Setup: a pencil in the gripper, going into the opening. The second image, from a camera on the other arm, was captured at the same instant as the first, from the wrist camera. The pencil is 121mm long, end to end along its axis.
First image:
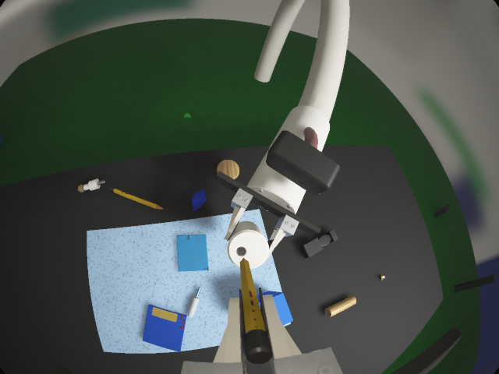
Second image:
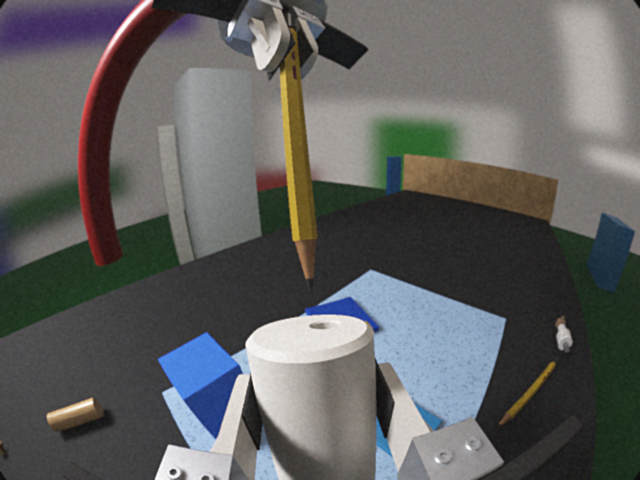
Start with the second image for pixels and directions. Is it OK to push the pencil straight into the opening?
Not yet. Swing the pencil's tail end 2° away from the camera, pivoting on its leading end. Shift the pencil 3 mm right and 1 mm toward the camera. Then slide it straight in.

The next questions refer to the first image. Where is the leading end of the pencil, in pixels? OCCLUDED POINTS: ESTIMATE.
[243, 258]

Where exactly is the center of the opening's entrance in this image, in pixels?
[241, 251]

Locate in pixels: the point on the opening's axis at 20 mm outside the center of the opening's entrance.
[240, 257]

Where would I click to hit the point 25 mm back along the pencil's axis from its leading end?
[244, 266]

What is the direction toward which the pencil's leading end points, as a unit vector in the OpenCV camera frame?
[-0.07, 0.10, 0.99]

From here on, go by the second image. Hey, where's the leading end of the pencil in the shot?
[310, 290]

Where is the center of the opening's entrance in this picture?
[324, 324]

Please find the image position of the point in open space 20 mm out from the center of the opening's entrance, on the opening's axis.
[319, 264]

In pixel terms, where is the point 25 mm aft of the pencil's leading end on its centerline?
[302, 214]

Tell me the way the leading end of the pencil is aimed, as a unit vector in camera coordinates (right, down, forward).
[0.11, 0.99, -0.01]

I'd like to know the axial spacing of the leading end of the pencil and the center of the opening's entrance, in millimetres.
12

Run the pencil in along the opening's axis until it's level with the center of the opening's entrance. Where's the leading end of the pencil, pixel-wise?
[314, 324]

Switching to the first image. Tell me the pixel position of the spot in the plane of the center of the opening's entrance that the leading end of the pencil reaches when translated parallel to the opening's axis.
[243, 254]
